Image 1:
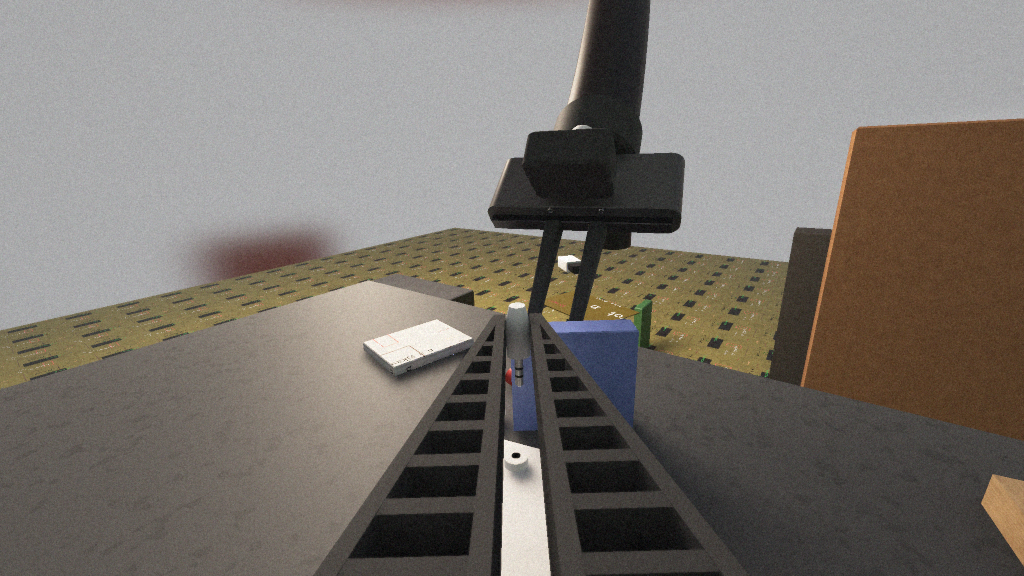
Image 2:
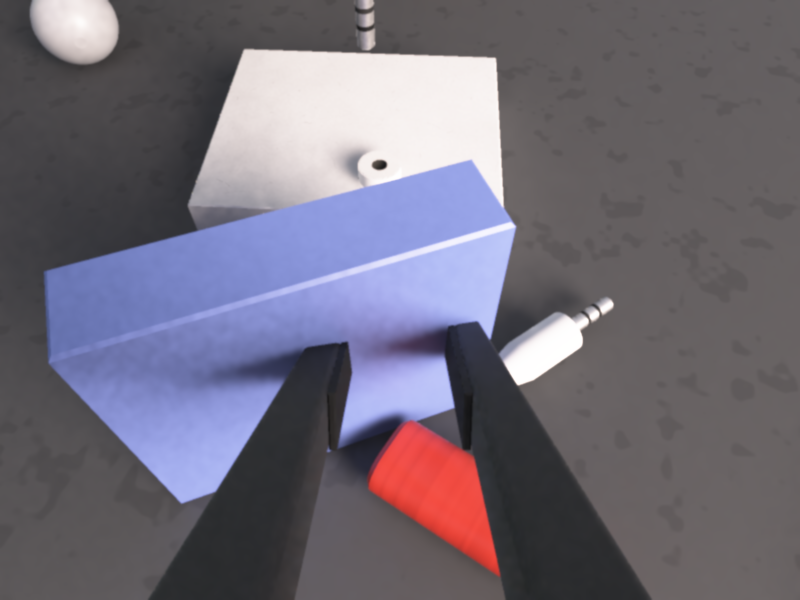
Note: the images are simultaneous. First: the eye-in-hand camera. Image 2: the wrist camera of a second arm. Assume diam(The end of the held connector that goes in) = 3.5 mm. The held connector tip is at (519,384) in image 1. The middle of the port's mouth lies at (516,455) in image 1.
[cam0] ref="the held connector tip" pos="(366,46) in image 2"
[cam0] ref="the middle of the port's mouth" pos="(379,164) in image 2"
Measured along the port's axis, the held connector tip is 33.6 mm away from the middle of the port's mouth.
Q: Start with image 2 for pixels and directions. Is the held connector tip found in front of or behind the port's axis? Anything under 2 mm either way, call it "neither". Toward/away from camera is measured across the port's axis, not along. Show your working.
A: Image 2: bottom at (366,46), port at (379,164)
Image 1: bottom at (519,384), port at (516,455)
Let g be the gap along the axis, d the offset away from image 2's camera, and s the offset to the right in image 2
s ≈ -1.8 mm
In image 2 it looks 23.1 mm out along the axis: 0.74 g + 0.67 d + 0.01 s = 23.1
In image 1 it looks 27.0 mm out along the axis: 0.77 g - 0.61 d + 0.2 s = 27.0
Solving: g = 33.5 mm, d = -2.5 mm
So: In front
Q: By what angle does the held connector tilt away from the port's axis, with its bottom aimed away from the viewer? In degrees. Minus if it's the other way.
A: 0
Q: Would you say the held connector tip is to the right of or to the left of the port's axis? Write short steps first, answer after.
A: Bottom at (366,46), port at (379,164)
Gap along the axis ≈ 33.6 mm
Pushed straight in, it lands at (372,172)
Its miss has a component of 7.4 px to the left
Scale that way ≈ 4.07 px/mm
Offset = 7.4 / 4.07 = 1.8 mm
So: Left
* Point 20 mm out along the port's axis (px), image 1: (514,416)
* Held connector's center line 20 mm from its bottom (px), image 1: (518,340)
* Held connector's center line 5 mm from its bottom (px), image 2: (364,22)
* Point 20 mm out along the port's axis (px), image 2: (376,96)
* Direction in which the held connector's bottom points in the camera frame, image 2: [0.00, 0.58, 0.82]
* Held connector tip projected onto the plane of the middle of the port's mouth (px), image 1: (521,452)
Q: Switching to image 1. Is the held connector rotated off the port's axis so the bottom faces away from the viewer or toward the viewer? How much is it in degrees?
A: 0 deg
